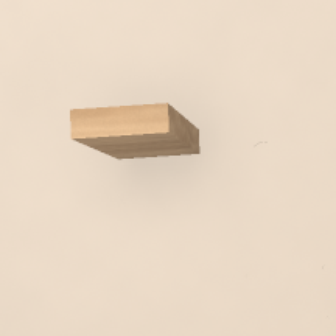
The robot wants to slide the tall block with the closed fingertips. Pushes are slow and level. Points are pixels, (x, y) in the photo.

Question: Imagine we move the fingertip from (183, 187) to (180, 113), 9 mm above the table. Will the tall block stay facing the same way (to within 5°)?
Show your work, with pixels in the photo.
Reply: In the photo, it goes mostly up.
The center of mass is at (140, 133). Projected to the push's height, it's at (155, 142).
The push's line passes right of the center of mass.
Pushing up, right of the center of mass, turns it counterclockwise.
Answer: No
